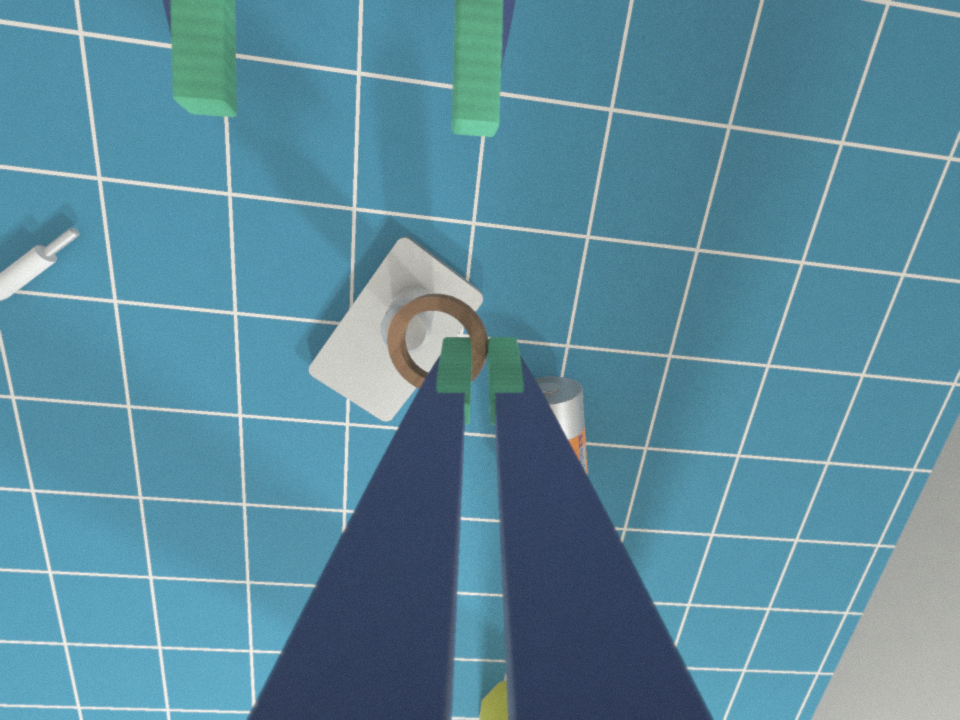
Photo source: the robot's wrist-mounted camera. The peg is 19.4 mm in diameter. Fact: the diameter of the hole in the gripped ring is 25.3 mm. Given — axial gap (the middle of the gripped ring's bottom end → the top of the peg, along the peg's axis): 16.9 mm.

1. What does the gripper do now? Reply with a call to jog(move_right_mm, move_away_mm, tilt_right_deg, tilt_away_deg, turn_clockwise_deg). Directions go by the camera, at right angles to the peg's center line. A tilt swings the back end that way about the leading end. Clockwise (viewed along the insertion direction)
jog(-13.1, 3.9, 14, -4, 0)
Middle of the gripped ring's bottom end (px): [439, 342]
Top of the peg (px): [405, 331]
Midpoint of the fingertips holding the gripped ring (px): [480, 347]
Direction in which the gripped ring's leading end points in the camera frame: [0.20, -0.34, 0.92]
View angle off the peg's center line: 17°
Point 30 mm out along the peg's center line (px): [396, 356]
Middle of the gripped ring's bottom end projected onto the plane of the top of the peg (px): [441, 329]
